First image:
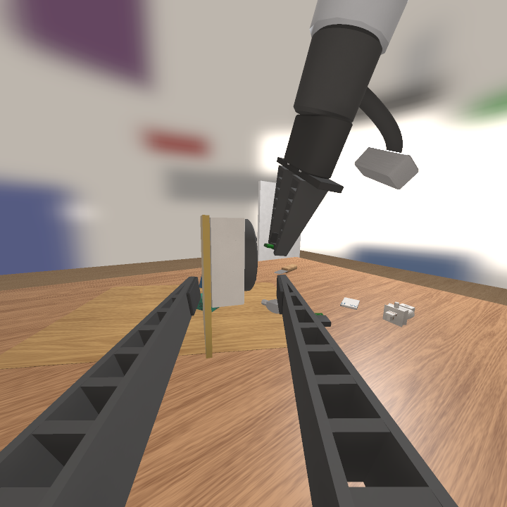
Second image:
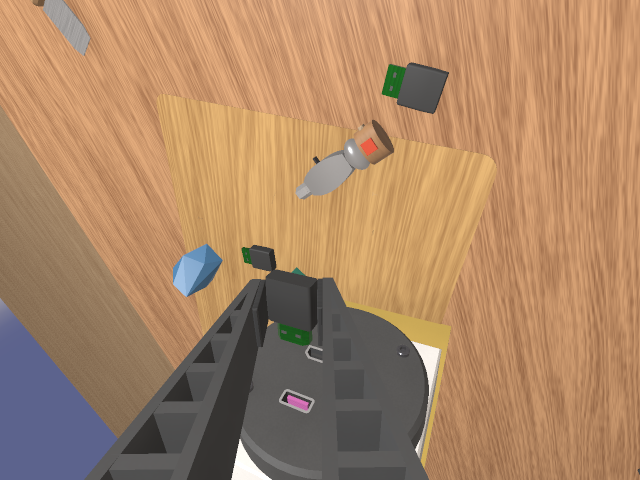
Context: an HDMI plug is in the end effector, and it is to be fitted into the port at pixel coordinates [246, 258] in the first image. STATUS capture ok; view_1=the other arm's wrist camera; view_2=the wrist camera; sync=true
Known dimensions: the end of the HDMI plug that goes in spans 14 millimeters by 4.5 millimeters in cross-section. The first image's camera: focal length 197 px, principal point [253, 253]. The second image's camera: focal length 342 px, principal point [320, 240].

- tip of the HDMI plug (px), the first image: [265, 245]
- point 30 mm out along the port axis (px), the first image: [268, 257]
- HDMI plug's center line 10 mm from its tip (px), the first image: [272, 246]
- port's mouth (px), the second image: [321, 355]
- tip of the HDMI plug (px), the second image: [294, 339]
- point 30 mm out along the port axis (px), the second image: [317, 307]
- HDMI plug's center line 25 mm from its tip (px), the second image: [291, 285]
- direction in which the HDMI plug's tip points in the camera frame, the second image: [0.01, 0.92, 0.40]
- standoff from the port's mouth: 26.0 mm
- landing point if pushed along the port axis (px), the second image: [300, 381]
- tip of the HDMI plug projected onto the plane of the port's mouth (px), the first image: [246, 245]
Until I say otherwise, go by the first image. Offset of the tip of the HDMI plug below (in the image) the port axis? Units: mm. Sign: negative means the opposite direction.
-16.5
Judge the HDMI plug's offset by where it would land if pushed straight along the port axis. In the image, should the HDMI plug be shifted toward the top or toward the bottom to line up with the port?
Toward the bottom
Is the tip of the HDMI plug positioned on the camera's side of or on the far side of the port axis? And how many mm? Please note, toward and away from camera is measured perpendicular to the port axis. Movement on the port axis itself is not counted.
0.0 mm
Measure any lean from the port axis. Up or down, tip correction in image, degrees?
Down 8°
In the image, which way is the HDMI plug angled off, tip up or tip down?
Tip up
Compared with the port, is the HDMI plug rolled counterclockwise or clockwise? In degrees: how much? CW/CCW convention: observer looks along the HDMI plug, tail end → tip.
counterclockwise, 1°
